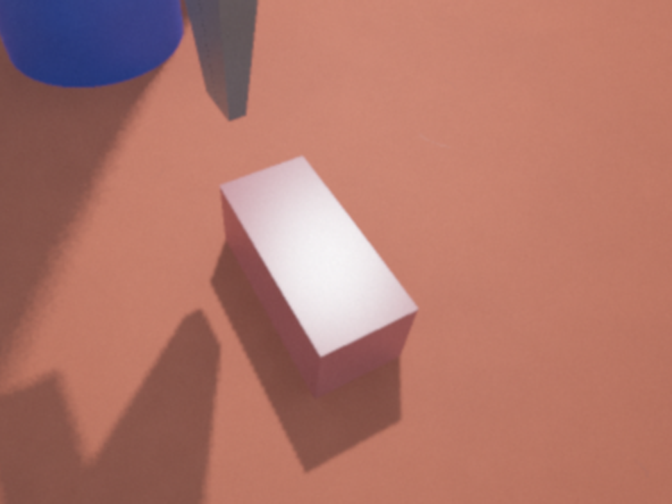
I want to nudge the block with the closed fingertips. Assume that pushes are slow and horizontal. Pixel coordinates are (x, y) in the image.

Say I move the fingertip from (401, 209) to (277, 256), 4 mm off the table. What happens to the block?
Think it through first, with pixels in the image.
In the image, it goes mostly left.
The center of mass is at (308, 268). Projected to the push's height, it's at (306, 284).
The push's line passes above the center of mass.
Pushing left, above the center of mass, turns it counterclockwise.
Answer: It slides, and turns counterclockwise by about 25° (seen from above).
